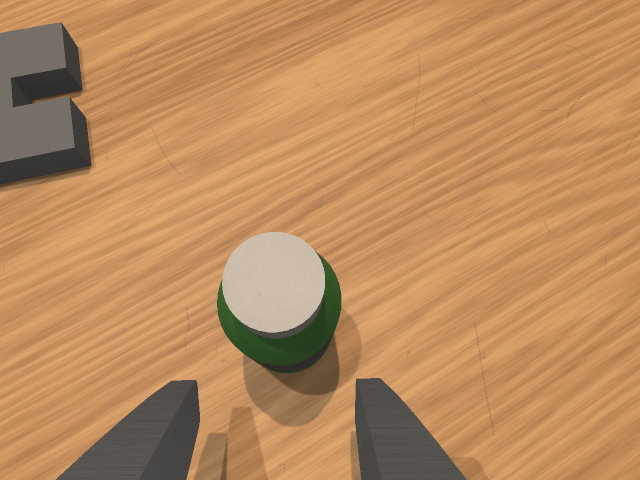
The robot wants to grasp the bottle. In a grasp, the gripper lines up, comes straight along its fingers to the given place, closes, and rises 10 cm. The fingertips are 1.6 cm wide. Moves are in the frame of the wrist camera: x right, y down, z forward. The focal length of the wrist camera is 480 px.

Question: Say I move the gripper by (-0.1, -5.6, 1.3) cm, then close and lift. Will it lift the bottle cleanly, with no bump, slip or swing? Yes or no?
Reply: Yes

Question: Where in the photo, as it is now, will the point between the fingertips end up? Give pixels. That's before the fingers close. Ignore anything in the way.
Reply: (278, 225)

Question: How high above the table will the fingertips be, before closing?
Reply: 6.1 cm

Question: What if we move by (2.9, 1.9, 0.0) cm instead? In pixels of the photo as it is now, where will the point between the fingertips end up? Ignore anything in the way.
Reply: (367, 458)
